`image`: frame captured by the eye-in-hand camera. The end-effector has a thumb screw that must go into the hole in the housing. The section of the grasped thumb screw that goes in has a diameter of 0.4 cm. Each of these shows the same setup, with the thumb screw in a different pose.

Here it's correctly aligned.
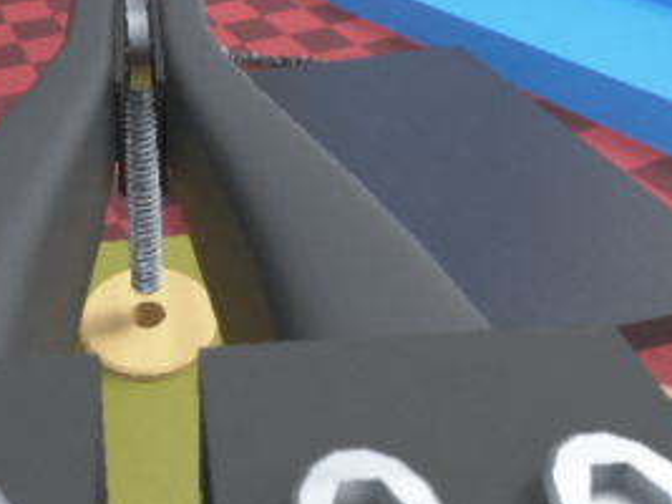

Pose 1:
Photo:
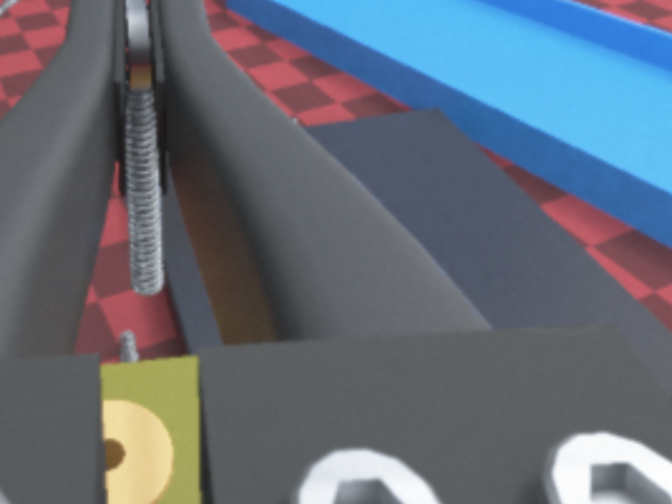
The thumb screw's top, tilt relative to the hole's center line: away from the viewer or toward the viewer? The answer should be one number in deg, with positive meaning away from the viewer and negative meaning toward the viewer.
0

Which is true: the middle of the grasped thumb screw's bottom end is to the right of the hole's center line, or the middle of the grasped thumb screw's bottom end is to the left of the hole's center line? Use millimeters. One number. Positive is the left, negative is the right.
-5.9
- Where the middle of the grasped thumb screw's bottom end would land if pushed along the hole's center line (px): (152, 451)

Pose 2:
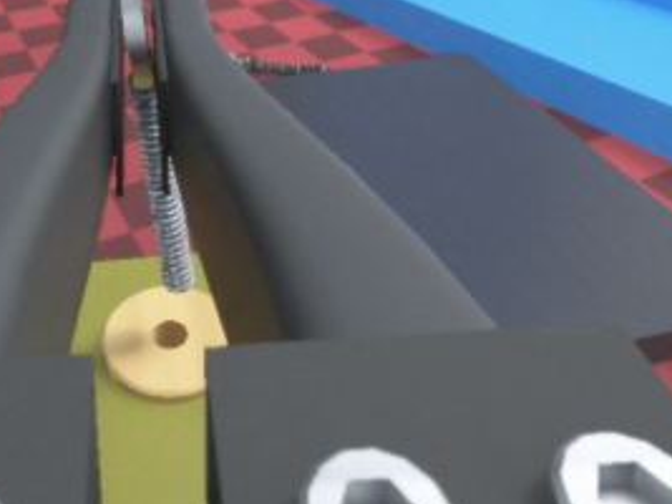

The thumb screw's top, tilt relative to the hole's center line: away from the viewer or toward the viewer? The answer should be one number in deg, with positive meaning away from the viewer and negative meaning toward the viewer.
0

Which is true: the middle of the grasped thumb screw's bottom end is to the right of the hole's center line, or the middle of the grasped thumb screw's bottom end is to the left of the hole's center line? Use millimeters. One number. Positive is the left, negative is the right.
-1.4
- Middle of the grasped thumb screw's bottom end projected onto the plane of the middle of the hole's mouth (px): (180, 330)

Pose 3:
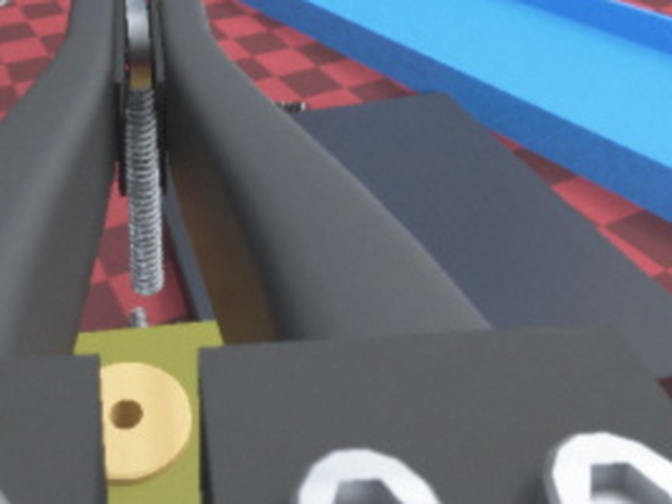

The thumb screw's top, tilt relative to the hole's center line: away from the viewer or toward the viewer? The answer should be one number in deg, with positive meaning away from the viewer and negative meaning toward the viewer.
0

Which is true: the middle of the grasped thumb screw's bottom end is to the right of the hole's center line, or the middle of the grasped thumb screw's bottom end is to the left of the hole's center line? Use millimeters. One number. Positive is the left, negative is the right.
-3.3
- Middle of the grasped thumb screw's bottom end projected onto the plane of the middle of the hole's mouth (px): (151, 418)

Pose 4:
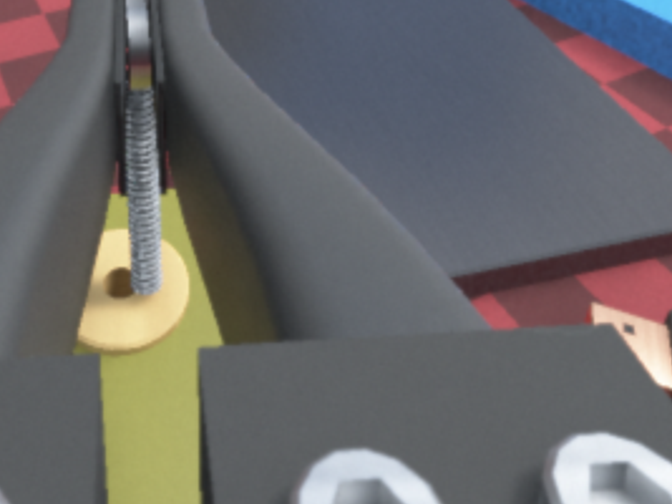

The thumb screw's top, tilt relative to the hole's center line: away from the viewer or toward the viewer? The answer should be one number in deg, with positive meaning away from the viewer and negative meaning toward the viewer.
+11

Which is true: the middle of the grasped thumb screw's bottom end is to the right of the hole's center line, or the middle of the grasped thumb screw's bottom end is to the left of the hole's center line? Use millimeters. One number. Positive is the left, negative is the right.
-3.2
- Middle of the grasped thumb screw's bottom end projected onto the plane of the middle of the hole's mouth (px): (146, 290)
